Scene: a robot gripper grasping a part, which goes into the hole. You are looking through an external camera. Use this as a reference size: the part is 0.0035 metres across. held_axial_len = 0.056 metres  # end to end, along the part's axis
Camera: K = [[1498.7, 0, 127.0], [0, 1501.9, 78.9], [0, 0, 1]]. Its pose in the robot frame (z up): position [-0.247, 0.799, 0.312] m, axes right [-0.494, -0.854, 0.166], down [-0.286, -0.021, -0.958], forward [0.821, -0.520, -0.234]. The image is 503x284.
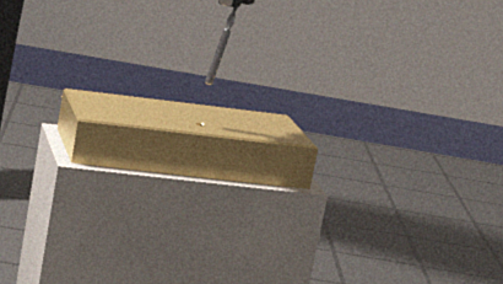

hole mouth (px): [200, 124]
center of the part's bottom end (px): [208, 83]
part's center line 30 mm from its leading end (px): [231, 18]
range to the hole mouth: 65.6 cm
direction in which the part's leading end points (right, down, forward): [-0.32, 0.93, 0.17]
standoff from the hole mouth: 18.5 mm
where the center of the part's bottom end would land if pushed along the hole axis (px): [200, 124]
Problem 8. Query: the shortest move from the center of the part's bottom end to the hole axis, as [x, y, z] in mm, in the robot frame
[0.1, 0.2, 0.0]
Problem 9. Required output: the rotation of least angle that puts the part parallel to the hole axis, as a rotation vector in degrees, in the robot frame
[-10, 2, 0]
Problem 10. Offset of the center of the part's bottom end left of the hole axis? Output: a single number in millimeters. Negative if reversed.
-0.2
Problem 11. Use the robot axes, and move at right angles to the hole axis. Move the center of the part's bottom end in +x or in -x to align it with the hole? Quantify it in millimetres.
+x, 0.1 mm
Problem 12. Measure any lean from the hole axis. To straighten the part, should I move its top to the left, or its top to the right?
Top to the left
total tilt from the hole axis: 10°
